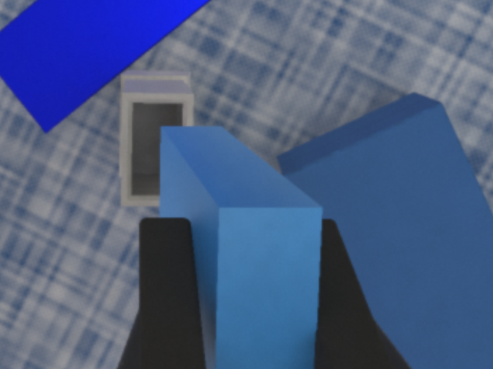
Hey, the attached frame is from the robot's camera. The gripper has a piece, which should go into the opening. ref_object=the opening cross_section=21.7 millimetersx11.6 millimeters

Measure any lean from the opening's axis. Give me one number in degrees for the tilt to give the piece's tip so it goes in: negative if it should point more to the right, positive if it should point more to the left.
-3.4°

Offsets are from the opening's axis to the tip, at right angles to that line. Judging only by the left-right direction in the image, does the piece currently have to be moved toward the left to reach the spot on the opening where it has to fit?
Yes

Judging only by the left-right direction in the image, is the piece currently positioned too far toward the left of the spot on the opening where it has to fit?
No
